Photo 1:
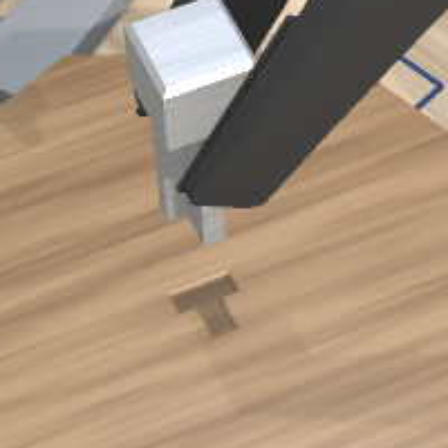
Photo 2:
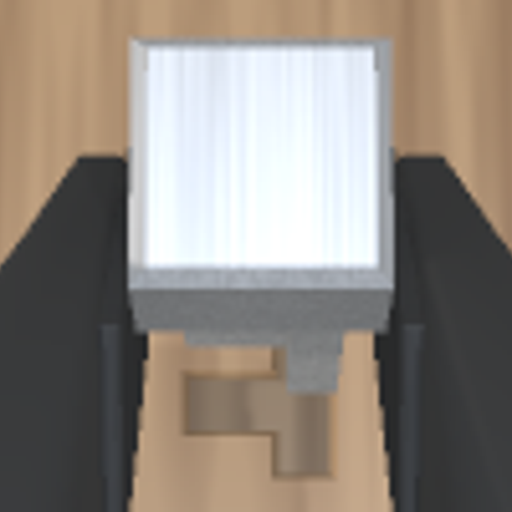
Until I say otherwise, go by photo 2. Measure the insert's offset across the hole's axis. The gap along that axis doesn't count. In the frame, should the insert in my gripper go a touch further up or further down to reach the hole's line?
down
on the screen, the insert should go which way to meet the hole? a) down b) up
a
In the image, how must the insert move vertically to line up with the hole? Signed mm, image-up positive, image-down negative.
-0.8 mm
